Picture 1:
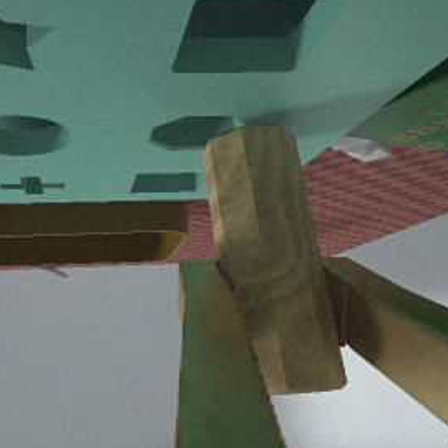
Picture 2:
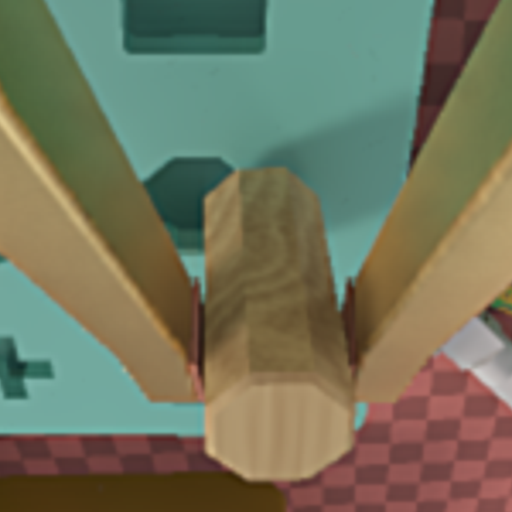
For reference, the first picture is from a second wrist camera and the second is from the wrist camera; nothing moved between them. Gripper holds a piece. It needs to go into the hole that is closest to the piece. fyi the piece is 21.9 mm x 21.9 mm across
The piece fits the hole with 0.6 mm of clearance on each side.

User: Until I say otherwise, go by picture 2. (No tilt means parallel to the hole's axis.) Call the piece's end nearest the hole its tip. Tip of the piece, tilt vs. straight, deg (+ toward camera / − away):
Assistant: -5°
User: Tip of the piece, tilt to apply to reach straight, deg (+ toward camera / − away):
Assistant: 5°
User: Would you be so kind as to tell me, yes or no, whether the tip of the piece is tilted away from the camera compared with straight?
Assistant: Yes
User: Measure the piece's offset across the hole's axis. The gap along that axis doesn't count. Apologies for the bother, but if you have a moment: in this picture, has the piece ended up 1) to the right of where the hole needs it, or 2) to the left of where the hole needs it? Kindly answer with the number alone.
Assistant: 1
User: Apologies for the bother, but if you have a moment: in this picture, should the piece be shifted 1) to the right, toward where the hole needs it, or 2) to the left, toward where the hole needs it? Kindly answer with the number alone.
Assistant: 2
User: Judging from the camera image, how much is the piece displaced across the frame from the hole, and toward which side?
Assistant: 13 mm toward the right
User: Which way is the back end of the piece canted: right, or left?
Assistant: It's canted right.
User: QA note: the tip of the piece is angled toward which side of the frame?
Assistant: Left
